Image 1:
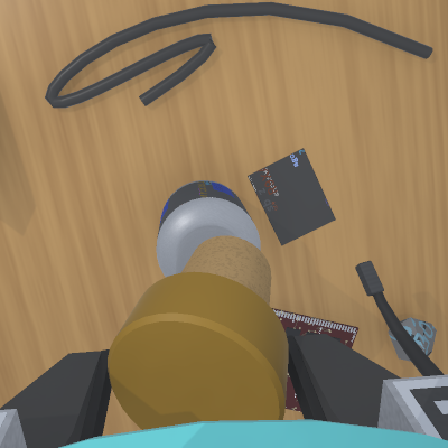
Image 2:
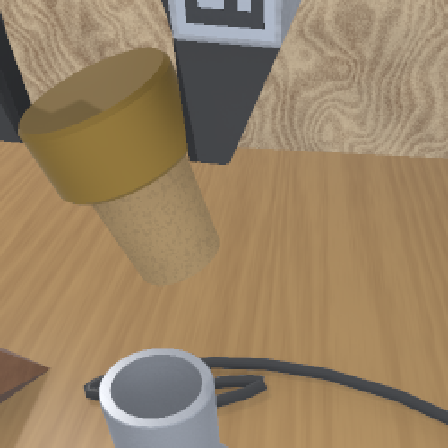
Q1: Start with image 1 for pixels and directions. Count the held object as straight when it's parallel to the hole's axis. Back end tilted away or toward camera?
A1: away
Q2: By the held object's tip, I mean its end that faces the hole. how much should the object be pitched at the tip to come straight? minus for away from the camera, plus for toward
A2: -6°
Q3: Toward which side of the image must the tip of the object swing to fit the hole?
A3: Left
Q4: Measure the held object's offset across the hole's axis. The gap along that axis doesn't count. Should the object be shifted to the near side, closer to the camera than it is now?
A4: No
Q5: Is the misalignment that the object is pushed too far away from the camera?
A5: No
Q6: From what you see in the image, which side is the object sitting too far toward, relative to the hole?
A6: The right
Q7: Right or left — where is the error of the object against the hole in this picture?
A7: Right
